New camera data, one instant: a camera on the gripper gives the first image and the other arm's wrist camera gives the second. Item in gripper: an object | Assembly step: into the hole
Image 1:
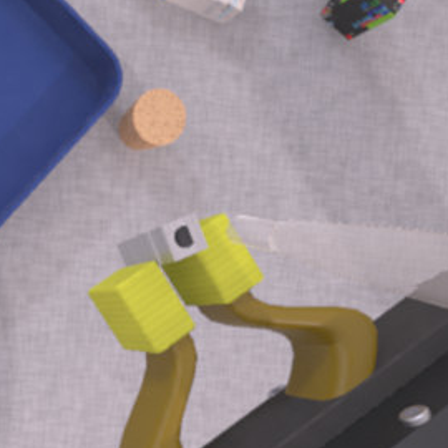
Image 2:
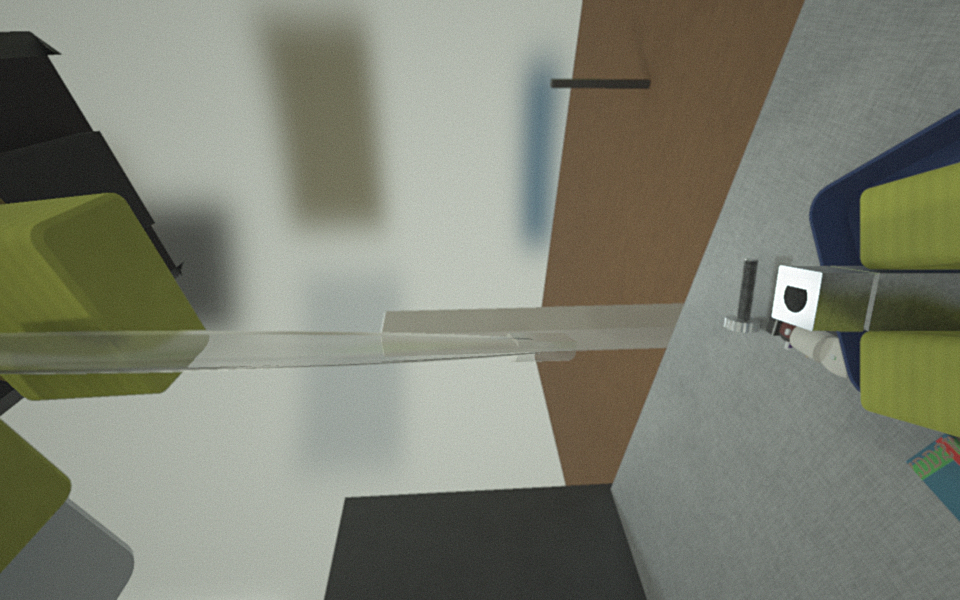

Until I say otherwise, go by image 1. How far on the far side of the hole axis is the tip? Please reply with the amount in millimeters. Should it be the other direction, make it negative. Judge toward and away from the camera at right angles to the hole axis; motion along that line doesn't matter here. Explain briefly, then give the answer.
Image 1: tip at (237, 229), hole at (184, 236)
Image 2: tip at (568, 345), hole at (795, 296)
Let g be the gap along the axis, d the offset away from image 1's camera, and s the offset downward in image 1
s ≈ 1.5 mm
In image 1 it looks 7.0 mm out along the axis: 0.44 g + 0.9 d - 0.01 s = 7.0
In image 2 it looks 22.8 mm out along the axis: 0.8 g - 0.15 d - 0.57 s = 22.8
Solving: g = 28.4 mm, d = -6.1 mm
So: -6.1
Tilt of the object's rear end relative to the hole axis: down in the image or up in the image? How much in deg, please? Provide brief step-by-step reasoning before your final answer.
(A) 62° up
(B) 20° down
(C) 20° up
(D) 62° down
Tip at (237, 229)
20 mm back along its center line: (360, 253)
If it were straight, that would be at (331, 199)
The difference has a component of 61.4 px down in the image
At about 8.89 px/mm, that's 61.4 / 8.89 = 6.9 mm
Its rear end leans asin(6.9 / 20) = 20° that way, so its tip points up in the image
So: B
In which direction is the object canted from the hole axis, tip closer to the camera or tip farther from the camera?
Closer
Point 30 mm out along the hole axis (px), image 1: (280, 203)
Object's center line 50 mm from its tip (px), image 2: (65, 351)
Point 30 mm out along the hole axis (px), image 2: (555, 295)
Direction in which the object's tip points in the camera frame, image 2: [0.94, 0.03, 0.34]
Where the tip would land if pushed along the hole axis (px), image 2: (793, 346)
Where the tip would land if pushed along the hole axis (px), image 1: (156, 254)
